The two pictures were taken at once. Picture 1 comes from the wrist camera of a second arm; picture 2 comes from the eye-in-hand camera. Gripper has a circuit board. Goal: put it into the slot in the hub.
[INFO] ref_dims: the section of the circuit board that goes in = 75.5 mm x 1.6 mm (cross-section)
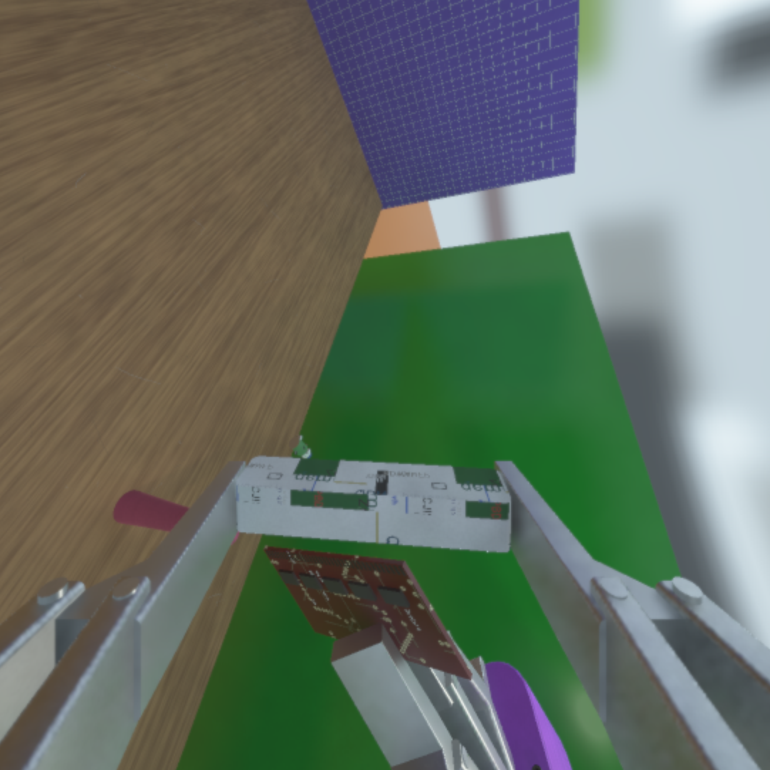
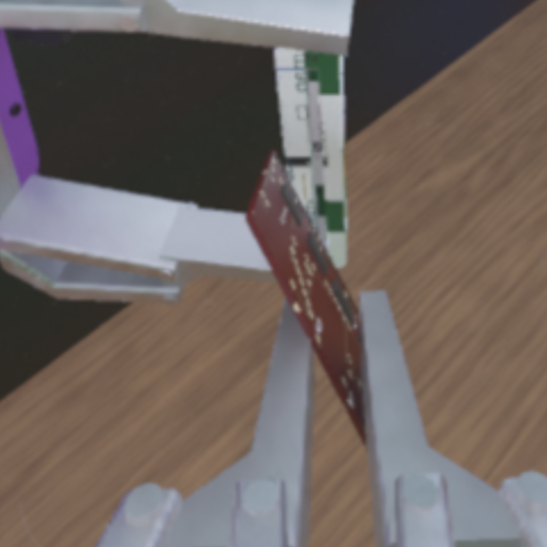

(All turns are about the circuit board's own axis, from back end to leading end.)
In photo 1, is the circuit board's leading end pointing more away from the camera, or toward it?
toward
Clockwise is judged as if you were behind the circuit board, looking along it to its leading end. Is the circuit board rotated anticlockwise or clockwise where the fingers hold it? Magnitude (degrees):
anticlockwise, 26°
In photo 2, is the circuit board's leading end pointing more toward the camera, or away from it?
away
